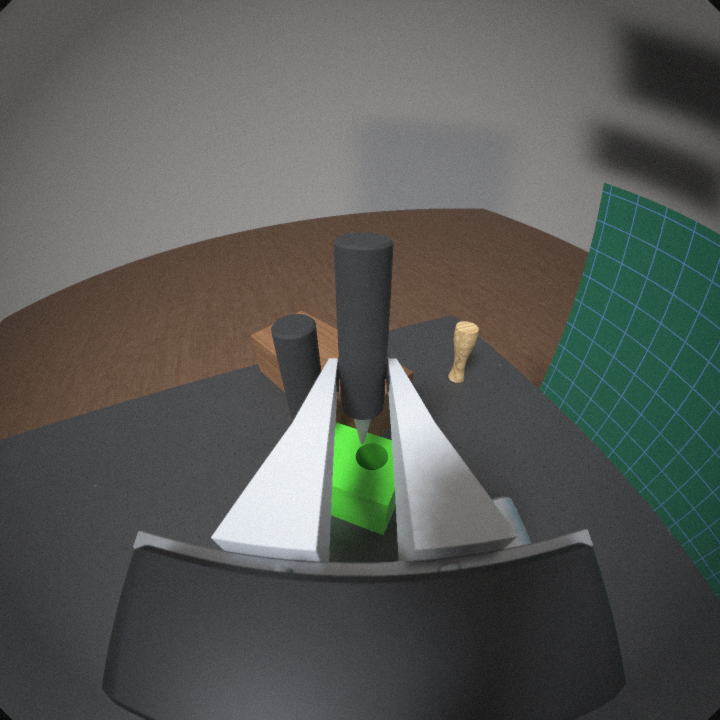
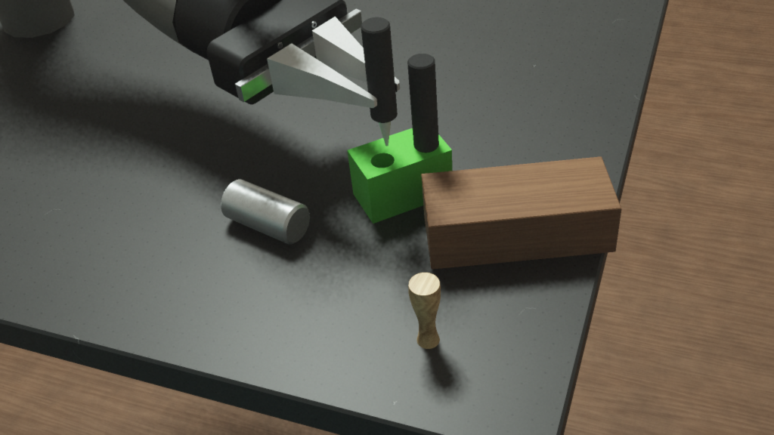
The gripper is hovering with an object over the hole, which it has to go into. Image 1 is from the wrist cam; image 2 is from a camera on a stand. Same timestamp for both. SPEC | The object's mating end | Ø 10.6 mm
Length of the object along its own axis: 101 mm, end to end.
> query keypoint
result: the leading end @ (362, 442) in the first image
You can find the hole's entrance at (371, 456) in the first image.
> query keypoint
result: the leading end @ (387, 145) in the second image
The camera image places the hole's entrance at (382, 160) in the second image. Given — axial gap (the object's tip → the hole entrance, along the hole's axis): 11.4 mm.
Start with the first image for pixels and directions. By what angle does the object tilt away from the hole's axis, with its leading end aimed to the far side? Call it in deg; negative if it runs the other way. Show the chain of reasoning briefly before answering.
Leading end at (362, 442)
50 mm back along its center line: (362, 365)
If it were straight, that would be at (360, 367)
The difference has a component of 1.8 px to the far side
At about 1.61 px/mm, that's 1.8 / 1.61 = 1.1 mm
Its back end leans asin(1.1 / 50) = 1° that way, so its leading end points to the near side
=> -1
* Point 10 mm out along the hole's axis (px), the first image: (372, 445)
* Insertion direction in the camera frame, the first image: [0.02, 0.78, 0.62]
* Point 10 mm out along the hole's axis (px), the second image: (381, 149)
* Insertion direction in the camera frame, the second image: [0.08, 0.73, 0.68]
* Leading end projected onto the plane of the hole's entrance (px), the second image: (388, 157)
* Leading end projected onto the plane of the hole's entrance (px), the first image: (362, 454)
